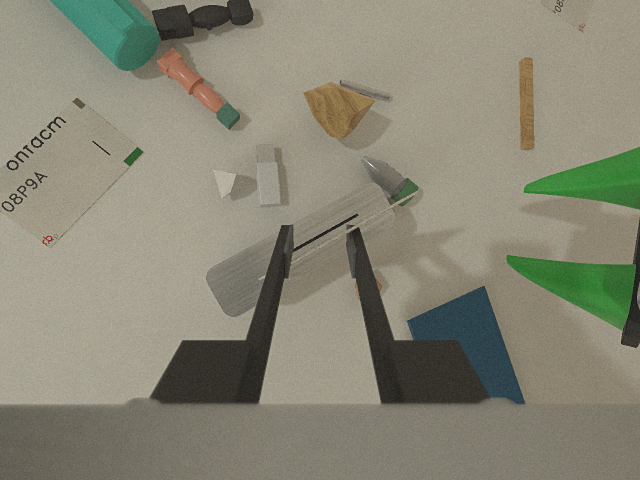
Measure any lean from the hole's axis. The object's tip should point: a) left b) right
b
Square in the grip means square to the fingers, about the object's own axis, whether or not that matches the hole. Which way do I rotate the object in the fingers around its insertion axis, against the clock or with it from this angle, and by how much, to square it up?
With the clock, 31°
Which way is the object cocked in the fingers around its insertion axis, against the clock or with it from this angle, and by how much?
Against the clock, 31°
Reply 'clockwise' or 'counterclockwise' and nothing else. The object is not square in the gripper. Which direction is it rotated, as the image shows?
counterclockwise
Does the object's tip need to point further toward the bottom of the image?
No
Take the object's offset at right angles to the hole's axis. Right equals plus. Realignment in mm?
15 mm
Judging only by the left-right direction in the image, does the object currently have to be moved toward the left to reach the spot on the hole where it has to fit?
No
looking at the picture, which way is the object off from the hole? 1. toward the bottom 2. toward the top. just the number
1
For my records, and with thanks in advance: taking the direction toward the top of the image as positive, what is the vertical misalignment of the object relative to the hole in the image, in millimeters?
-13 mm
